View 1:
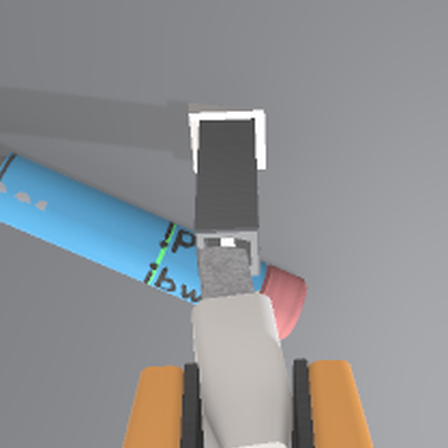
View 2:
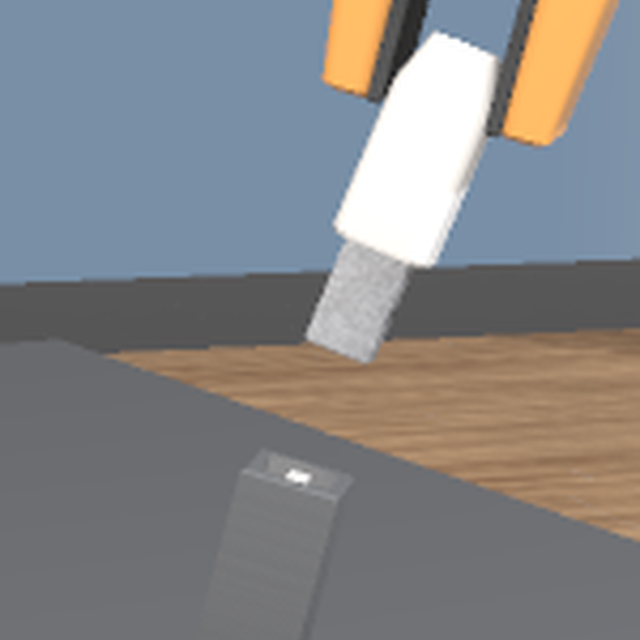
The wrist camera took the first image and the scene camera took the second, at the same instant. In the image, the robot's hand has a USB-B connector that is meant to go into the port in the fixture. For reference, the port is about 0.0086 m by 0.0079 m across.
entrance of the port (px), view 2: [298, 472]
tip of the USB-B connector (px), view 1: [222, 265]
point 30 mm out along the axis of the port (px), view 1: [227, 408]

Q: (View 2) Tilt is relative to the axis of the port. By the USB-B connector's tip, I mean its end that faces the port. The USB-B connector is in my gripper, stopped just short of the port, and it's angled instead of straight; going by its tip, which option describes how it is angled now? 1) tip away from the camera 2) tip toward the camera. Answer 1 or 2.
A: 2

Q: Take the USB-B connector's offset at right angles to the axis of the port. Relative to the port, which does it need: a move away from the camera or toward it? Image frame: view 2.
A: toward

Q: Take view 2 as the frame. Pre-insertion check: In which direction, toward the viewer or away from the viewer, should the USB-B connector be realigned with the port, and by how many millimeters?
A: Toward the viewer, 10.5 mm
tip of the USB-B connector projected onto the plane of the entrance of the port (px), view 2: [312, 452]

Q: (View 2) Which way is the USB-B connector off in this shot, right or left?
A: It's off to the right.
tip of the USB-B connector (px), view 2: [340, 350]
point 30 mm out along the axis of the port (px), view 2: [371, 205]
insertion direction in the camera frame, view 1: [-0.06, -0.59, 0.81]
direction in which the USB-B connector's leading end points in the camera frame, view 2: [-0.38, 0.91, 0.20]
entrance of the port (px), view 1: [228, 254]
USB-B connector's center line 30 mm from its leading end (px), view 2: [447, 95]
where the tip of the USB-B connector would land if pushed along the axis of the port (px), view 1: [223, 210]
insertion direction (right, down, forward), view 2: [-0.24, 0.93, 0.28]

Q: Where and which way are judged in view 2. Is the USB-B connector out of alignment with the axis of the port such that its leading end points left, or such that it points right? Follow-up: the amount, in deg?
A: left, 8°
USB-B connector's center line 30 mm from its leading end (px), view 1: [248, 424]
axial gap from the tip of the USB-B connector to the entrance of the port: 11.9 mm
